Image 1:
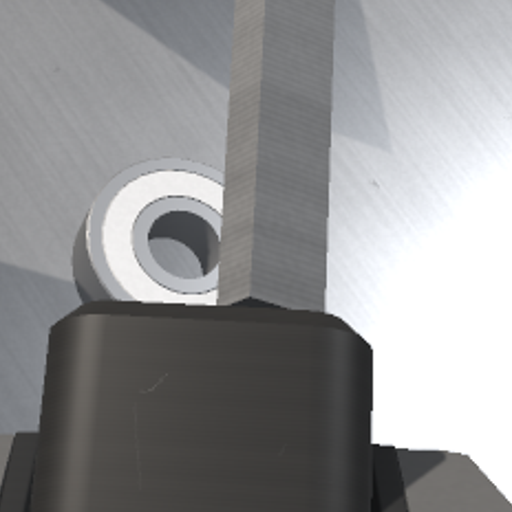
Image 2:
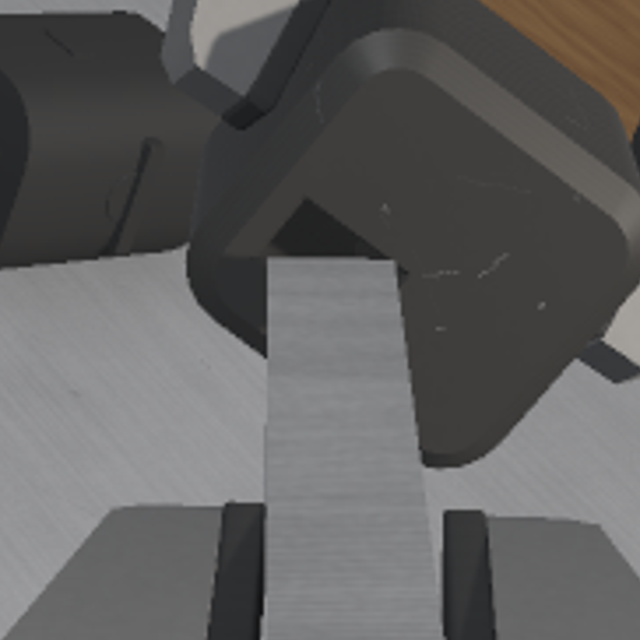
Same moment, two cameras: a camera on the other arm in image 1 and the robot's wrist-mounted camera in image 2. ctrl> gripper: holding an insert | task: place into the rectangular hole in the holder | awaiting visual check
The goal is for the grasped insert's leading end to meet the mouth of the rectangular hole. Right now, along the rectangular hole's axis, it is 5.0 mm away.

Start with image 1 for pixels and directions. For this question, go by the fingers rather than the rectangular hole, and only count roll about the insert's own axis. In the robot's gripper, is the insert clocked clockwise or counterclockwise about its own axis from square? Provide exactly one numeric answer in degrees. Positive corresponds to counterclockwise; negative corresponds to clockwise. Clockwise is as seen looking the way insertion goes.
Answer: 0

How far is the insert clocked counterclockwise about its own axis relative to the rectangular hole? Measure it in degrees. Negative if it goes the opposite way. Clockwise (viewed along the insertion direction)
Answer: 37

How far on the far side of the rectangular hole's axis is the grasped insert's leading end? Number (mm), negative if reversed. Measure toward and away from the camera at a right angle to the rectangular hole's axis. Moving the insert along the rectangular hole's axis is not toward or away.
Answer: 0

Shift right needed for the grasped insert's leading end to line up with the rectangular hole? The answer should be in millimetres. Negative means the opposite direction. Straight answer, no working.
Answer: 0

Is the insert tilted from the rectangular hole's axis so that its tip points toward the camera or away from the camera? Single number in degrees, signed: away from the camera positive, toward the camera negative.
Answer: 2

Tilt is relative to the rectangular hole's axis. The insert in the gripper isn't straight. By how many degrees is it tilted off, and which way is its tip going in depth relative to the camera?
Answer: 2°, tip away from the camera
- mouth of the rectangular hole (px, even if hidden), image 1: x=268, y=370
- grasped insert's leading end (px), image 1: x=270, y=314
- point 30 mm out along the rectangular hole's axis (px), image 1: x=281, y=65
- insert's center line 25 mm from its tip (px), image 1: x=282, y=60
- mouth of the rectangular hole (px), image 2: x=330, y=266
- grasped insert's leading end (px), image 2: x=330, y=294
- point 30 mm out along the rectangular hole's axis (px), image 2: x=328, y=463
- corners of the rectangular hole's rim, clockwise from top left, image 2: x=304, y=201, x=403, y=275, x=356, y=331, x=257, y=257
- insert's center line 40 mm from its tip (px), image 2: x=346, y=568
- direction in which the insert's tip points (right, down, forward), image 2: [0.02, -0.21, 0.98]
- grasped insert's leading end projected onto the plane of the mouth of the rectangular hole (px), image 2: x=330, y=266
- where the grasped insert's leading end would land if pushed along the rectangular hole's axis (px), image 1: x=268, y=370
